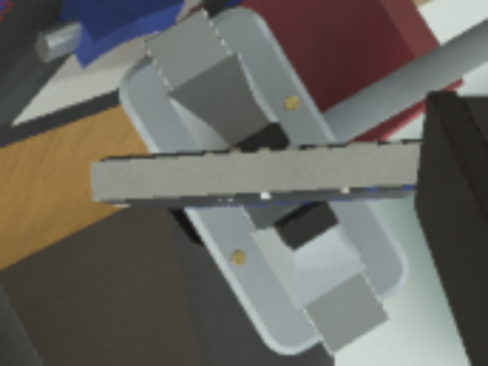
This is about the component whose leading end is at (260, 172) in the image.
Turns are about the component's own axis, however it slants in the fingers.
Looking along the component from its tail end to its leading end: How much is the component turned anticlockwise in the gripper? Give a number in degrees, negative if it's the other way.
28
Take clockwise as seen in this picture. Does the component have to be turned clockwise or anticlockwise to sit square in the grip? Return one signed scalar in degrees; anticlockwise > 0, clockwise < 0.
28
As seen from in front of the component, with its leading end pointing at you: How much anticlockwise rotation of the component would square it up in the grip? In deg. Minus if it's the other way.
28
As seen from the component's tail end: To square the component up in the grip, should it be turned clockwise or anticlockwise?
Clockwise
